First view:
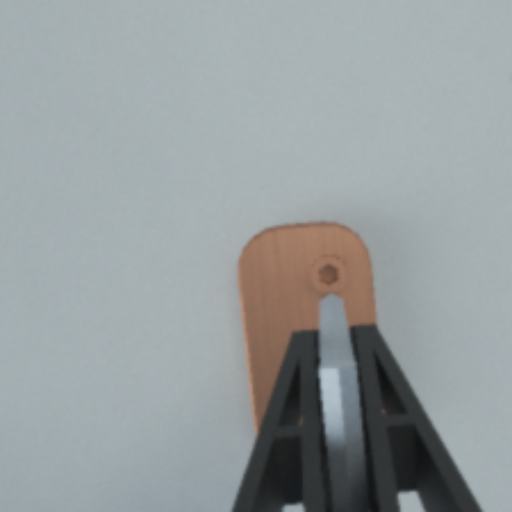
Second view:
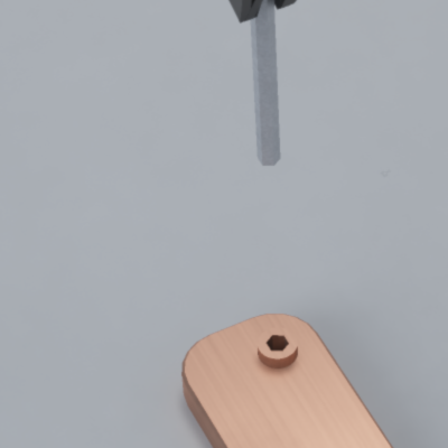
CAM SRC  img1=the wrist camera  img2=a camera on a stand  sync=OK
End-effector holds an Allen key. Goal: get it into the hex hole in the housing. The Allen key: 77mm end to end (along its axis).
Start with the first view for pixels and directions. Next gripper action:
It's lined up and straight, so slide it straight in.
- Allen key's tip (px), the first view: (331, 306)
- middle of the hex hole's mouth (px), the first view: (328, 274)
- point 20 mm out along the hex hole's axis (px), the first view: (329, 282)
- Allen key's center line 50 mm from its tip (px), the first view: (336, 350)
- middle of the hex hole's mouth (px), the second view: (277, 343)
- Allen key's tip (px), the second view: (268, 159)
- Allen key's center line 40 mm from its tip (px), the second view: (262, 26)
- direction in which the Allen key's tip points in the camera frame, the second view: [0.01, 0.60, 0.80]
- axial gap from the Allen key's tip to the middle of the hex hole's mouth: 65.1 mm
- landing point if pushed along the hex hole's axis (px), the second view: (277, 342)
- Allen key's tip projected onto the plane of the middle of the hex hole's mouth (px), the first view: (328, 274)
